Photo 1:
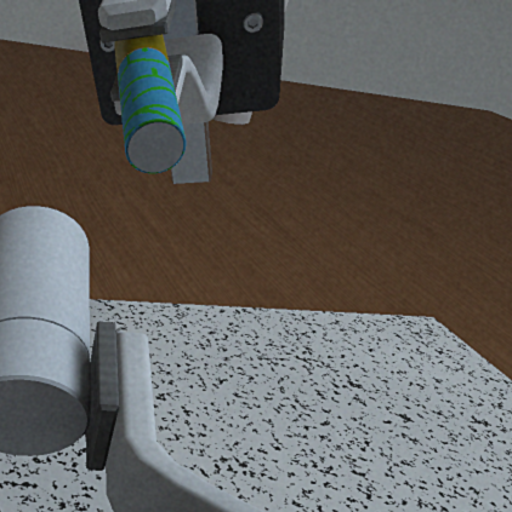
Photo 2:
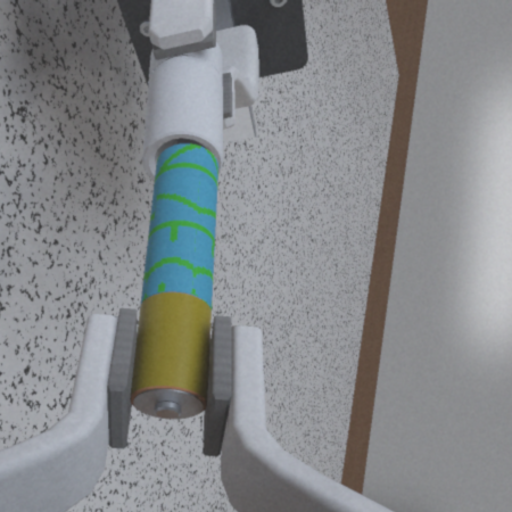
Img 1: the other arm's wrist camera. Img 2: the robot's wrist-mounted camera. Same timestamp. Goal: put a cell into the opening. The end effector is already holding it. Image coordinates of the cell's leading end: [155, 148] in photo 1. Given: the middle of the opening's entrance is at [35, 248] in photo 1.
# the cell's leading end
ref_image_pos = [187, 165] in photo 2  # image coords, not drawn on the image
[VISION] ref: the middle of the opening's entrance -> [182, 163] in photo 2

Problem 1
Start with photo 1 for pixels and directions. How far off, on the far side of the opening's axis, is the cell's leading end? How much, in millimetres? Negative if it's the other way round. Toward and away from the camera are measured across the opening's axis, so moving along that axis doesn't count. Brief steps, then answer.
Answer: Photo 1: tip at [155, 148], opening at [35, 248]
Photo 2: tip at [187, 165], opening at [182, 163]
Let g be the gap along the axis, d the offset away from photo 1's camera, and s the offset to the right in photo 1
s ≈ 20.2 mm
In photo 1 it looks 18.6 mm out along the axis: 0.64 g - 0.76 d + 0.11 s = 18.6
In photo 2 it looks 0.9 mm across the axis (right is positive): -0.99 d - 0.14 s = 0.9
Solving: g = 21.1 mm, d = -3.8 mm
=> -3.8

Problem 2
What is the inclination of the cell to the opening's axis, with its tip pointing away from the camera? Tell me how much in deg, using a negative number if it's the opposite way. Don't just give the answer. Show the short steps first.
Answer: Tip at [155, 148]
30 mm back along its center line: [143, 71]
If it were straight, that would be at [145, 66]
The difference has a component of 5.3 px further from the camera
At about 4.82 px/mm, that's 5.3 / 4.82 = 1.1 mm
Its back end leans asin(1.1 / 30) = 2° that way, so its tip points nearer to the camera
=> -2
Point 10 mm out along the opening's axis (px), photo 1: [38, 210]
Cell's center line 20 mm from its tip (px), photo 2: [179, 261]
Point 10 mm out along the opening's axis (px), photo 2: [181, 199]
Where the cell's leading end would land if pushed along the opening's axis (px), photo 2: [190, 81]
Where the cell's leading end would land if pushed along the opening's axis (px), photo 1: [165, 224]
